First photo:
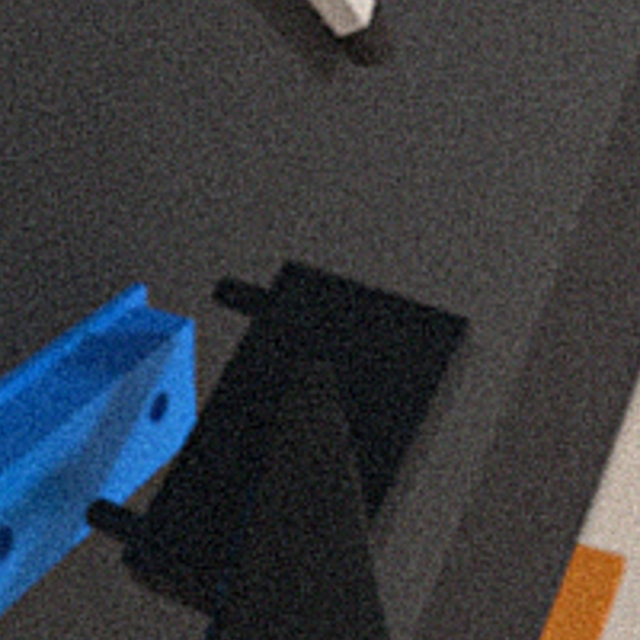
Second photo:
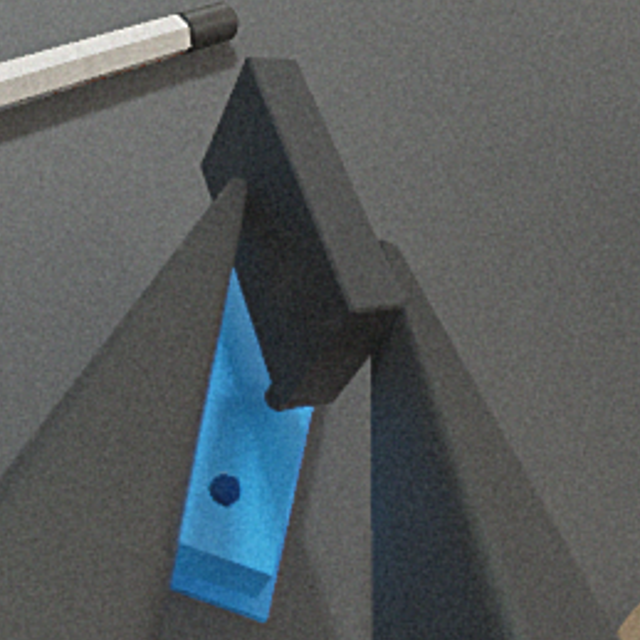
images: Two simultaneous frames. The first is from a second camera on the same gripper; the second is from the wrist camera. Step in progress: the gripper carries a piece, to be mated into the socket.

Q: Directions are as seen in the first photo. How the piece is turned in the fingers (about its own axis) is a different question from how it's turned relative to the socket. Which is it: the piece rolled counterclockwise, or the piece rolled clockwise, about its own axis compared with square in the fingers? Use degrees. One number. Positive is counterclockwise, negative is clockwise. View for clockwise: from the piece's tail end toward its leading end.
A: 32

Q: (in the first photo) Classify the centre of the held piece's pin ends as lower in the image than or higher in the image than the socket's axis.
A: higher

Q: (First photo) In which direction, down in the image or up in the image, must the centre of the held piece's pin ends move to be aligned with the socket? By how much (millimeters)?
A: 11.2 mm down

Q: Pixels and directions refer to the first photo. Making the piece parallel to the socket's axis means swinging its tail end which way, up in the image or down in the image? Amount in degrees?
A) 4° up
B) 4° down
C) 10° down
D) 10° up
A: A

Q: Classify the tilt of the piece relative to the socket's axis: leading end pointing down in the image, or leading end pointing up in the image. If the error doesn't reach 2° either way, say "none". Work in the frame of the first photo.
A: up

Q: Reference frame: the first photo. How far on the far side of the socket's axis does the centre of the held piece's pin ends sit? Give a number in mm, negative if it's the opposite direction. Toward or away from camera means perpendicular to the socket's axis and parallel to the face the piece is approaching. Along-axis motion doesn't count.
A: 6.0

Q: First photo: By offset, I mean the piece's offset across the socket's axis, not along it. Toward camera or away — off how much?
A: 6.0 mm away from the camera.

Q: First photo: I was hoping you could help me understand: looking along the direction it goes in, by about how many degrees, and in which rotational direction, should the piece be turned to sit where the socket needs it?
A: 32° clockwise

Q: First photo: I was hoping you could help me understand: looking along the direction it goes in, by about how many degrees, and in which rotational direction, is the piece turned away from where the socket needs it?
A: 32° counterclockwise

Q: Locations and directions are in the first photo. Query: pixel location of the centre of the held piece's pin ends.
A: (156, 396)

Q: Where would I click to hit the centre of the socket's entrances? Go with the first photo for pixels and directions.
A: (86, 471)

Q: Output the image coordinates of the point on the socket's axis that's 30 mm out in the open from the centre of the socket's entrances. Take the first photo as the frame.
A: (315, 547)

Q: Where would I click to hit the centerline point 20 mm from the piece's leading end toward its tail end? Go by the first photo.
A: (304, 452)

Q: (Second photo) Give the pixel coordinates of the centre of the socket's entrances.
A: (254, 386)

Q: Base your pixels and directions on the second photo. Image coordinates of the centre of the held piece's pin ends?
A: (244, 303)

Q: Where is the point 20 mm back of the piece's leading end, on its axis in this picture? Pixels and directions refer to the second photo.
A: (288, 225)

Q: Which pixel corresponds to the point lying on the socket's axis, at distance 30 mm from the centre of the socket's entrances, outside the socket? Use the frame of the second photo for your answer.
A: (309, 264)

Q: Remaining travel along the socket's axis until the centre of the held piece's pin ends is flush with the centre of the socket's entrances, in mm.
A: 2.8 mm

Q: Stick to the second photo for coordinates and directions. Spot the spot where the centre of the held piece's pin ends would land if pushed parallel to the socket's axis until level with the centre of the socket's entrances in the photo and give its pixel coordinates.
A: (240, 313)

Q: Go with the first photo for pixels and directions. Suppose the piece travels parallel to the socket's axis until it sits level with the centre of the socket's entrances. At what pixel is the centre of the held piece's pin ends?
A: (137, 390)

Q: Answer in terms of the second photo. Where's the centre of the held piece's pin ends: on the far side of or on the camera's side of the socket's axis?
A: far side

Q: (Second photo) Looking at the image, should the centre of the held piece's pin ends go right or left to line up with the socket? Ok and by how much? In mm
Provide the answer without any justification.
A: 6.2 mm right
